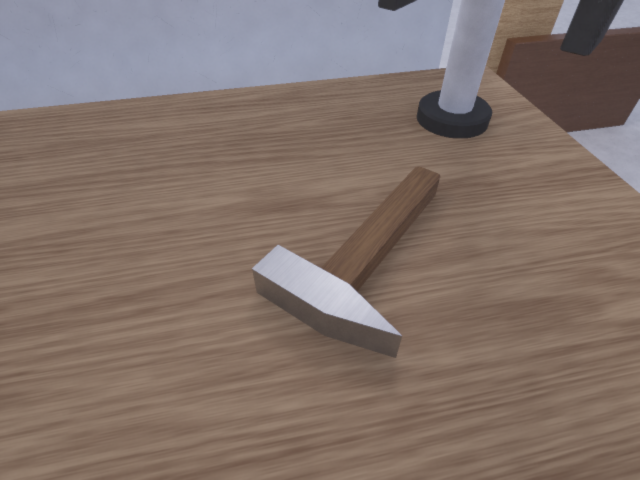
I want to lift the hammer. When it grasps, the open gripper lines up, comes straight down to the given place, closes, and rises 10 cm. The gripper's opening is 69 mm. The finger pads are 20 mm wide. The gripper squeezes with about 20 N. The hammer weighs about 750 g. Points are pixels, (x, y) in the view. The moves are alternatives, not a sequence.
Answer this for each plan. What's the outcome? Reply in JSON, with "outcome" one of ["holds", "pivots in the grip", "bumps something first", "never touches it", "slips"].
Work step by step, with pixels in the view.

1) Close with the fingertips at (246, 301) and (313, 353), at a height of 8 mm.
Way in: clear.
Between the pads: nothing. They close 5 mm to the side of it.
Answer: {"outcome": "never touches it"}

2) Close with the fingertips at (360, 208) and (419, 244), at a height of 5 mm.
Way in: clear.
The fingers overlap it by 18 mm from their tips.
Width at the pads: 30 mm
Once gripped, the pads press on it about 10° from head-on.
Weight: about 750 g
Center of mass: (322, 290), 103 mm horizontally from the middle of where it's gripped
That's more twist than the pads can resist.
Answer: {"outcome": "pivots in the grip"}
